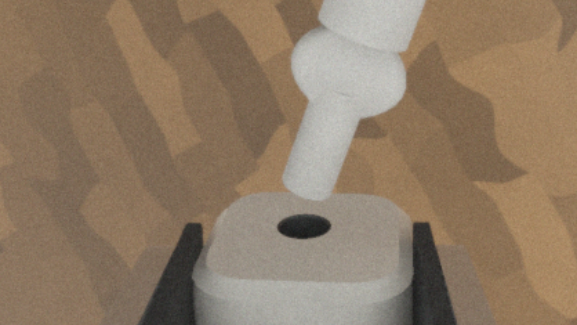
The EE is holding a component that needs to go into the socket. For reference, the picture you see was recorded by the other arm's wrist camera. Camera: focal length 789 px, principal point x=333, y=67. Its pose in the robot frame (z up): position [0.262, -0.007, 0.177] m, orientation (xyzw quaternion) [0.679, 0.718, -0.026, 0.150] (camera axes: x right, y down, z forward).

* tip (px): x=306, y=186
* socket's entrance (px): x=304, y=226
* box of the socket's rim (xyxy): [279, 215, 328, 237]
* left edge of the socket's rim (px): x=279, y=226
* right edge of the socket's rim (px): x=328, y=225
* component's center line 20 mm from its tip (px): x=356, y=48
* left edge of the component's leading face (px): x=281, y=179
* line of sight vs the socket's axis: 63°
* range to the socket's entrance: 11.7 cm
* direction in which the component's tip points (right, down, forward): [-0.32, 0.90, 0.29]
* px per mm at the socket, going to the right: 6.9
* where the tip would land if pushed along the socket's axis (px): x=307, y=255
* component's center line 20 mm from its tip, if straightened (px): x=302, y=38
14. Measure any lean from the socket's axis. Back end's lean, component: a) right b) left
a
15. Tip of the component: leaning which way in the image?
Left
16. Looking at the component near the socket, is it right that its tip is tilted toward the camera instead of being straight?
No
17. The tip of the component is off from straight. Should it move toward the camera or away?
toward
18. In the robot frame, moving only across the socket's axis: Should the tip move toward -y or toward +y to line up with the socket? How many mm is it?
-y, 2.9 mm
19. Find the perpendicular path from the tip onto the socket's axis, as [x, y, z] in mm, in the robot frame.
[-0.7, -2.9, -7.9]
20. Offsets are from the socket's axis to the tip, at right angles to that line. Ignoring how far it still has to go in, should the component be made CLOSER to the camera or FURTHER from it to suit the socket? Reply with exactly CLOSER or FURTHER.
FURTHER
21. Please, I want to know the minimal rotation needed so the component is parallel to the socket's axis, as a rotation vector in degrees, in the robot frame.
[2, 3, 19]
